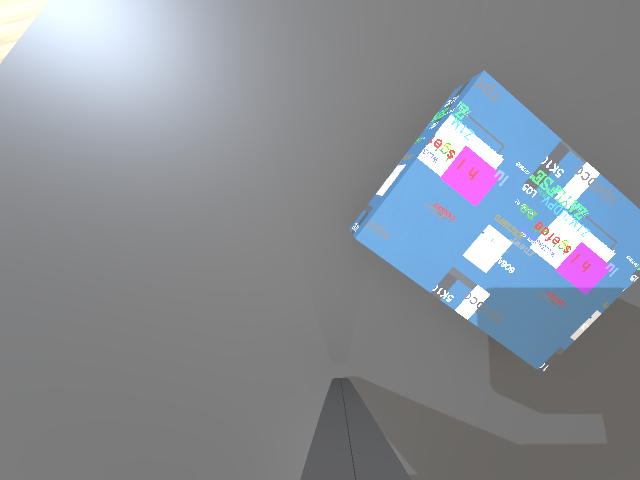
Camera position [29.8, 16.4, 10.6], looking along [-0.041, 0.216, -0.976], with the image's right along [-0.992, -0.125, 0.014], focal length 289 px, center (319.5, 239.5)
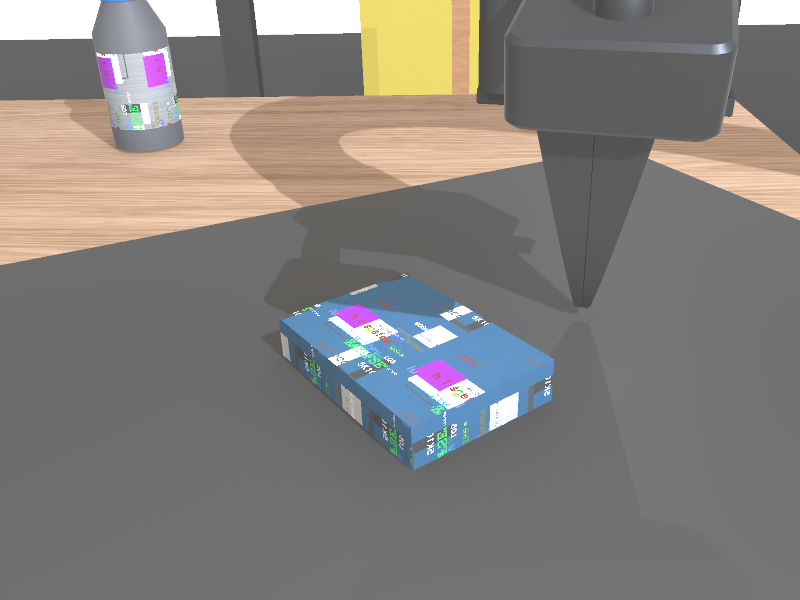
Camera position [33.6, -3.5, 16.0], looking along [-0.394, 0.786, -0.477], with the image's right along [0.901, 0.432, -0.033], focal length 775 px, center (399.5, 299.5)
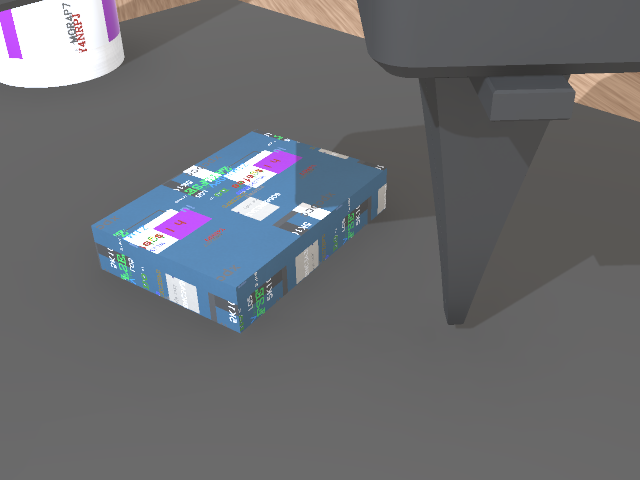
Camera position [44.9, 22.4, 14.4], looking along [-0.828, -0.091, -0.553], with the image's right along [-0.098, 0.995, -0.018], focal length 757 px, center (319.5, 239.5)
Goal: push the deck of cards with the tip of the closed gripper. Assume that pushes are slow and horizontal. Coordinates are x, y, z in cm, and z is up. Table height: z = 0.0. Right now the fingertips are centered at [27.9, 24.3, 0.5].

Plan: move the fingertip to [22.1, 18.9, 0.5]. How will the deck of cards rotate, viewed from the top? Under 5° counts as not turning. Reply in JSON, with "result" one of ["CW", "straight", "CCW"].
{"result": "CCW"}

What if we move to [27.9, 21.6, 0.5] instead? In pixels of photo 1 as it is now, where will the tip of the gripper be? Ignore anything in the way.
[350, 320]
